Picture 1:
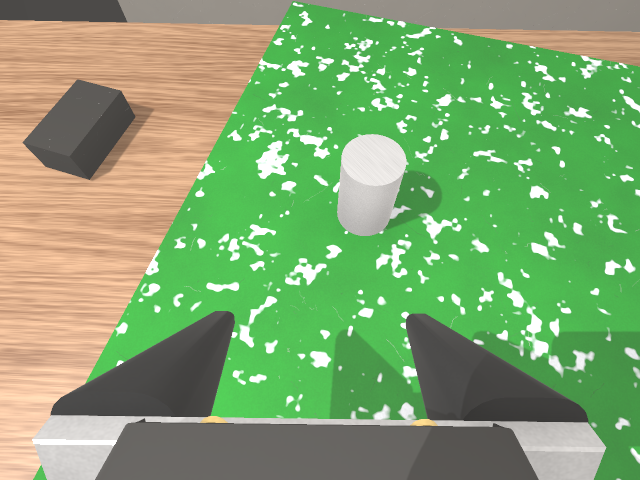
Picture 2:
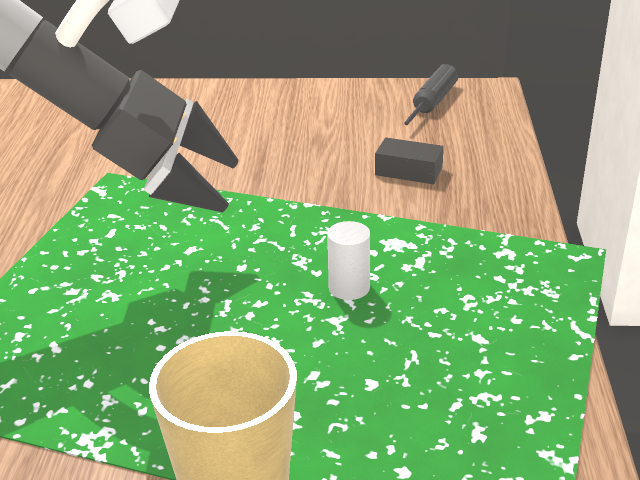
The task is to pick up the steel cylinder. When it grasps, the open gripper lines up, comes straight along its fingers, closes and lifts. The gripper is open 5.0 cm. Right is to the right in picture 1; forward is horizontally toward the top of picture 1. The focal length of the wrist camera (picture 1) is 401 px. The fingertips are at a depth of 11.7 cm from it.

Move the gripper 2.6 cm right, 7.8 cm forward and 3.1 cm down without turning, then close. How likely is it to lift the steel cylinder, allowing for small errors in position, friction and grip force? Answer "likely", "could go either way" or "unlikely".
likely
